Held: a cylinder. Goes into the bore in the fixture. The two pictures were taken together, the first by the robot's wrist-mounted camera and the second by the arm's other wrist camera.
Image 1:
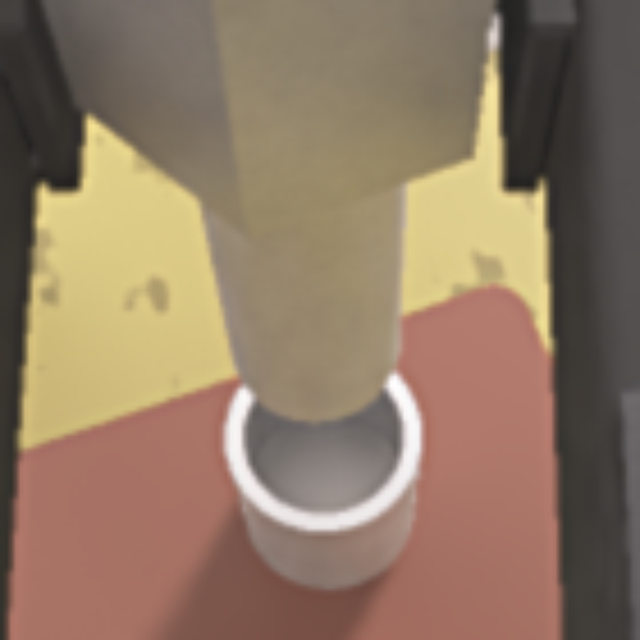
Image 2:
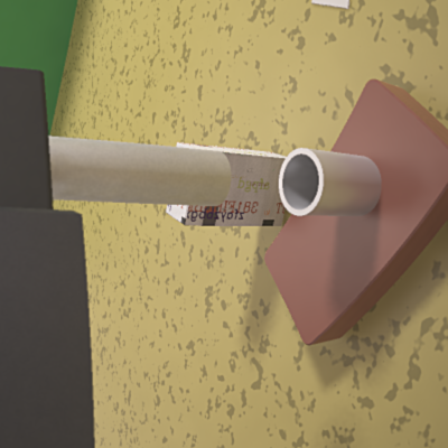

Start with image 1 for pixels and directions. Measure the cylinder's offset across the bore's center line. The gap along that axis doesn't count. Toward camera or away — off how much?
1 mm toward the camera.
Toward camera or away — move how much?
1 mm away from the camera.
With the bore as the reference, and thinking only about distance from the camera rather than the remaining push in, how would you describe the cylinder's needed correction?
Further from the camera
